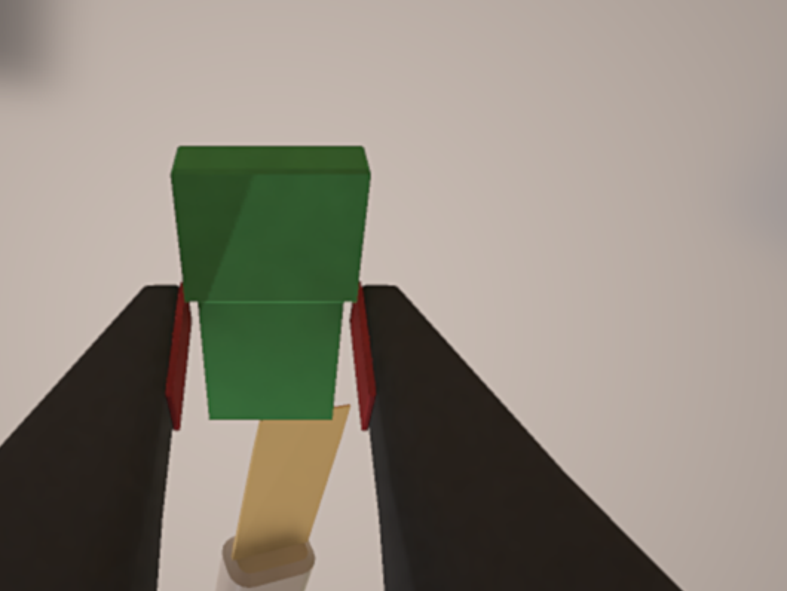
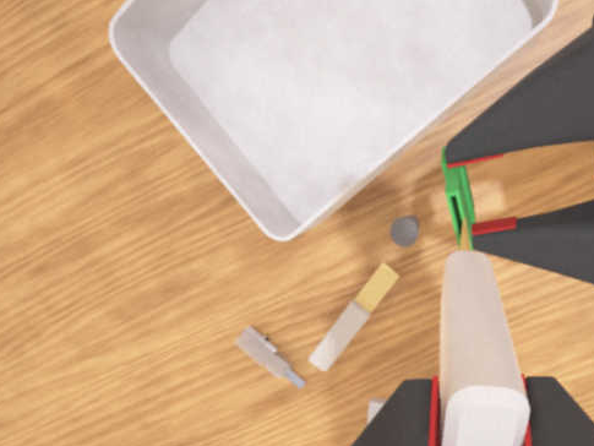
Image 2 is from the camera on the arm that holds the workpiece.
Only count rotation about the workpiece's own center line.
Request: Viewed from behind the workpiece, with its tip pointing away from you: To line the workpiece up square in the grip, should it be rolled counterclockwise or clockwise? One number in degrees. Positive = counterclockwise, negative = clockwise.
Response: 9
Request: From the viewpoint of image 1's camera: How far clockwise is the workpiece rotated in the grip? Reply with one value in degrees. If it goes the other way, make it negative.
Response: -9
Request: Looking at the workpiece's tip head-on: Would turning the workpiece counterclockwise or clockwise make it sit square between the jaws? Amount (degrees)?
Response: Clockwise, 9°
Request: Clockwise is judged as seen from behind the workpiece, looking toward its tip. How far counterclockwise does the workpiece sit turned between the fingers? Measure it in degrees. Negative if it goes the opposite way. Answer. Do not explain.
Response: -9
